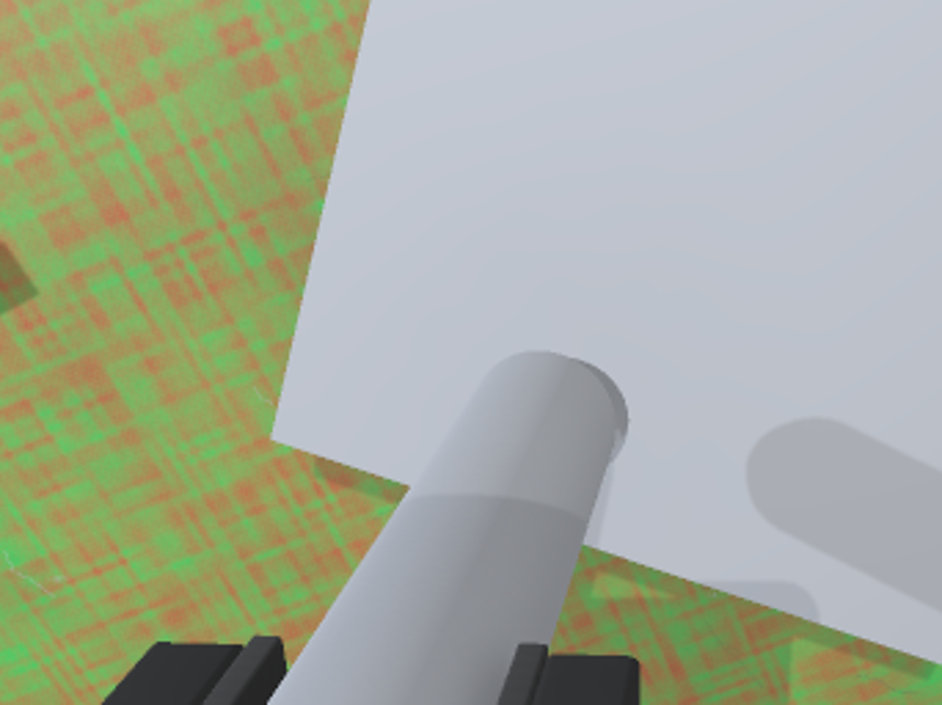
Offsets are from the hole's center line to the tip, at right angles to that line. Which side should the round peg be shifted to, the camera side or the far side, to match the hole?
The far side, 9 mm.

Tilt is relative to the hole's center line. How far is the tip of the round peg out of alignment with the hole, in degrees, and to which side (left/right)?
3 degrees, right

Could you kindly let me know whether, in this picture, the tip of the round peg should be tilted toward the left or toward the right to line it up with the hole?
The tip should be tilted toward the left.

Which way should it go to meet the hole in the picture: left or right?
Right

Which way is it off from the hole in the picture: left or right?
Left
